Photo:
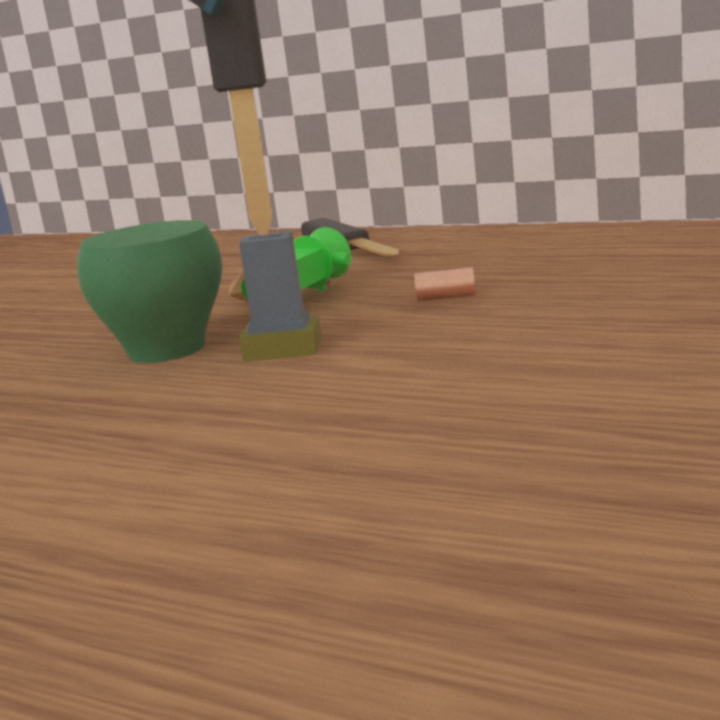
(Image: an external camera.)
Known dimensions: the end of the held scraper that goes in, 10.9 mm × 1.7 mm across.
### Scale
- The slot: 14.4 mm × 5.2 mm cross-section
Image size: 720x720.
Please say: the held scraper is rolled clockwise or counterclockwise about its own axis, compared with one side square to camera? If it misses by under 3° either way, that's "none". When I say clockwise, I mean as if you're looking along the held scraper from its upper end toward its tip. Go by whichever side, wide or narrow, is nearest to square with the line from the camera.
clockwise

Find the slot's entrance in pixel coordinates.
[265, 236]

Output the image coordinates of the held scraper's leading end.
[263, 234]

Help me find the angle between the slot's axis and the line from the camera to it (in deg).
80°

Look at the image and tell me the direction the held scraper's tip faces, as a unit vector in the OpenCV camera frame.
[0.12, 0.94, 0.31]

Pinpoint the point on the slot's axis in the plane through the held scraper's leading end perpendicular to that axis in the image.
[265, 232]

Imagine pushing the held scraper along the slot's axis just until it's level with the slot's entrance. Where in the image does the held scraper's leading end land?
[264, 238]

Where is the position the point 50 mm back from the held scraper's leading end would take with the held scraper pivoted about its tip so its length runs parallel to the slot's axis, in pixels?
[246, 126]

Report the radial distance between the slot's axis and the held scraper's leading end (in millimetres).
4.1 mm
